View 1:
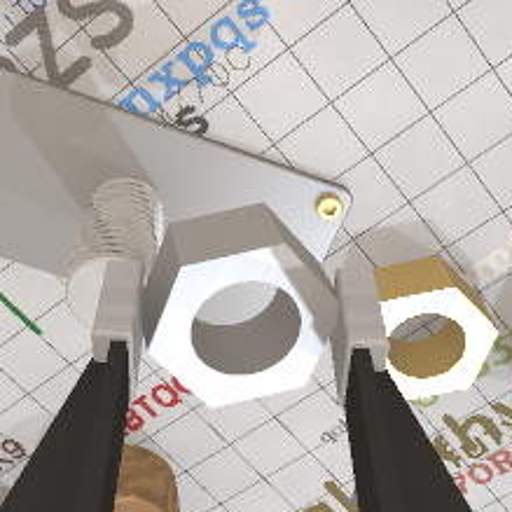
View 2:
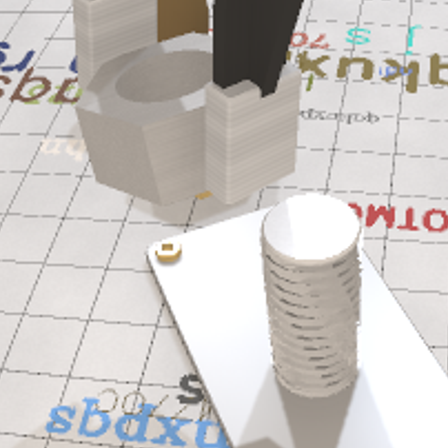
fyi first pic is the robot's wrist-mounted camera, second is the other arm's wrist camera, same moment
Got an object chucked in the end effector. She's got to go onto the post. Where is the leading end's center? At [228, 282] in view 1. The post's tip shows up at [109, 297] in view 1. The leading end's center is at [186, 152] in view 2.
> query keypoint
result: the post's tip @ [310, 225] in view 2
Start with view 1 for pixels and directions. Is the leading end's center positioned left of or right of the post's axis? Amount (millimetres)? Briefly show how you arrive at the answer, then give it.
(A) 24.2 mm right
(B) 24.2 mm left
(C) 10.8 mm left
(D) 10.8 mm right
Leading end at [228, 282], post at [109, 297]
Gap along the axis ≈ 8.9 mm
Pushed straight on, it lands at [228, 260]
Its miss has a component of 114.8 px right
Scale that way ≈ 4.74 px/mm
Offset = 114.8 / 4.74 = 24.2 mm
Answer: A

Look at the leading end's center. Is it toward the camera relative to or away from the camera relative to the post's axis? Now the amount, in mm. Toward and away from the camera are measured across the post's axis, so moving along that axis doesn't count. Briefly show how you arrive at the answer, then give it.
View 1: leading end at [228, 282], post at [109, 297]
View 2: leading end at [186, 152], post at [310, 225]
Let g be the gap along the axis, d the offset away from view 1's camera, and s the offset to the right in view 1
s ≈ 24.2 mm
In view 1 it looks -7.5 mm out along the axis: 0.53 g + 0.84 d - 0.1 s = -7.5
In view 2 it looks -23.8 mm across the axis (right is positive): 0.81 d - 0.59 s = -23.8
Solving: g = 9.0 mm, d = -11.8 mm
Answer: Toward, 11.8 mm

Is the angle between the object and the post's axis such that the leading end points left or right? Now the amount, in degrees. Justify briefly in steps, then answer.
Leading end at [228, 282]
10 mm back along its center line: [238, 309]
If it were straight, that would be at [229, 309]
The difference has a component of 9.1 px right
At about 5.28 px/mm, that's 9.1 / 5.28 = 1.7 mm
Its back end leans asin(1.7 / 10) = 10° that way, so its leading end points left
Answer: Left, 10°
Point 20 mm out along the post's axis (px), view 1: [98, 351]
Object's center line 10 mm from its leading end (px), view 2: [176, 107]
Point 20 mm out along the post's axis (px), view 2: [308, 143]
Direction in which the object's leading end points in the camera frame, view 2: [0.06, 0.77, 0.63]
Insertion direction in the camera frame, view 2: [-0.07, 0.69, 0.72]
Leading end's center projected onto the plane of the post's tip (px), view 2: [191, 187]

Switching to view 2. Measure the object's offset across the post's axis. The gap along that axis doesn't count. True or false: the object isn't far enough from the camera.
False
